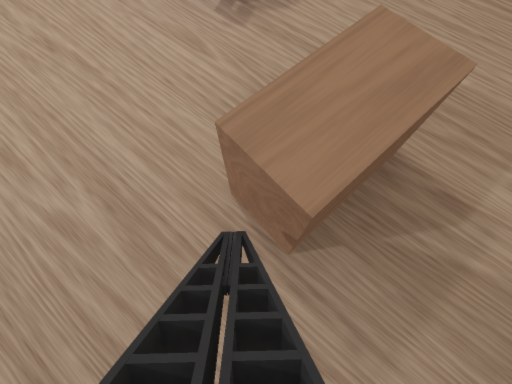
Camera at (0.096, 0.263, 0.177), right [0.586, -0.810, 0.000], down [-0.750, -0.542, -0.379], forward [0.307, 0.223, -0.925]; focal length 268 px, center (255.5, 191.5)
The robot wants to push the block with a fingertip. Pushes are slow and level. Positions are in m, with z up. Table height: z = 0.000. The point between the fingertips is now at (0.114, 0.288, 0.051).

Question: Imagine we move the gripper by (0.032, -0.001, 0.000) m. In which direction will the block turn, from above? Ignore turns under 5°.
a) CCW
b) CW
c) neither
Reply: c

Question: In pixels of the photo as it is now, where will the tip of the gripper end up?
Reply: (274, 186)
